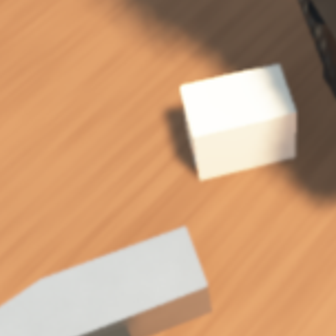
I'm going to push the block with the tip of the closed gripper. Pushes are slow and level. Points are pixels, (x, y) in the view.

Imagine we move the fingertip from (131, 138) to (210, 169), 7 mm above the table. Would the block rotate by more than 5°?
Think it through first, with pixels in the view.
In the view, it goes mostly right.
The center of mass is at (239, 122). Projected to the push's height, it's at (240, 135).
The push's line passes below the center of mass.
Pushing right, below the center of mass, turns it counterclockwise.
Answer: Yes
